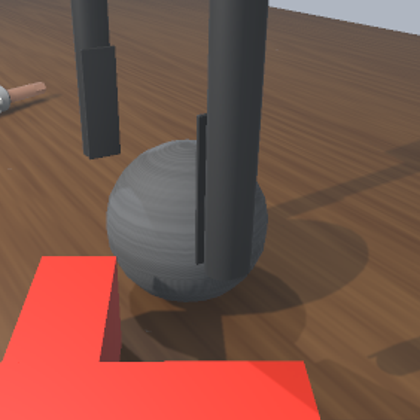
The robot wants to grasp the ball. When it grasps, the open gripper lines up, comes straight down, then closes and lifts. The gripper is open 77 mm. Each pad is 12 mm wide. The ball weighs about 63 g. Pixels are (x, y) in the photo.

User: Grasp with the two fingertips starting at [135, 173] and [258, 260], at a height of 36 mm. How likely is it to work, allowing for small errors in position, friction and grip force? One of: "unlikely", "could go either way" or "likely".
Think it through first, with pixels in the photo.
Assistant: Way in: clear.
The fingers overlap it by 22 mm from their tips.
Width at the pads: 57 mm
Once gripped, the pads press on it about 10° from head-on.
Weight: about 63 g
Center of mass: [186, 220], 3 mm horizontally from the middle of where it's gripped
The pads can hold that.
Answer: likely
